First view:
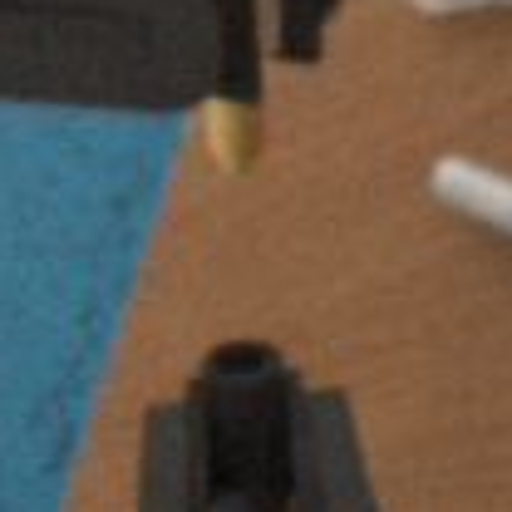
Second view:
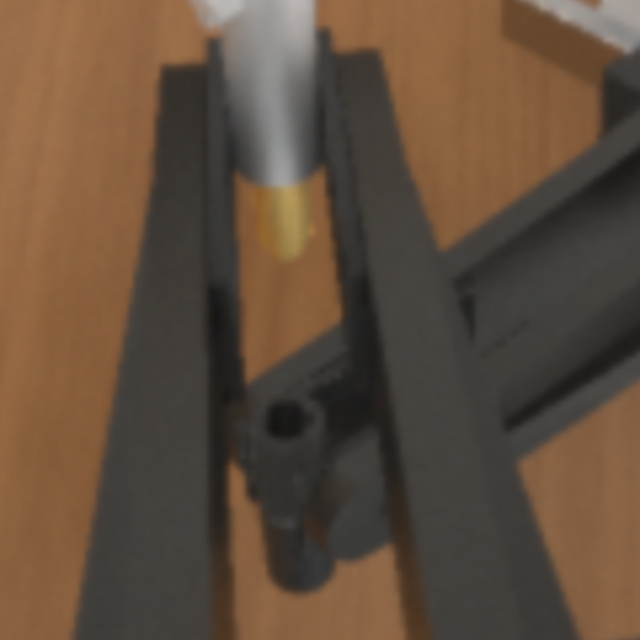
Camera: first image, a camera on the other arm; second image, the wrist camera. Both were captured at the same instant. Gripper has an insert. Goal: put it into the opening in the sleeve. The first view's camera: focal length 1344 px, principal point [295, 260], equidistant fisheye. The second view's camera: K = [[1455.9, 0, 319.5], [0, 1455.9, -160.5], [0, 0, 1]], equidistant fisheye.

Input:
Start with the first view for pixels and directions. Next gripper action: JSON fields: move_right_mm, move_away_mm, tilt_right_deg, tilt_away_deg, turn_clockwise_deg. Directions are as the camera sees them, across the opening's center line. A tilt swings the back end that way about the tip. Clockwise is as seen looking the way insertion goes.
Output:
{"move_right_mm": -1.5, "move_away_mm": 3.0, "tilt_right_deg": -1, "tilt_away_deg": 1, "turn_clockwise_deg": 0}
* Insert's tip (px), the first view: [239, 169]
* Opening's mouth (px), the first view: [241, 358]
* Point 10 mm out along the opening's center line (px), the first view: [234, 279]
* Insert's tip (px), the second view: [286, 254]
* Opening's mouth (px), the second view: [286, 419]
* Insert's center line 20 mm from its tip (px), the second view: [273, 106]
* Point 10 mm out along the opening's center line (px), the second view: [280, 362]
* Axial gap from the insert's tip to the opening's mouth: 24.0 mm
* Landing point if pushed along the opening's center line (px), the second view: [298, 401]
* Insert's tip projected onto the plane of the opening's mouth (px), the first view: [256, 372]
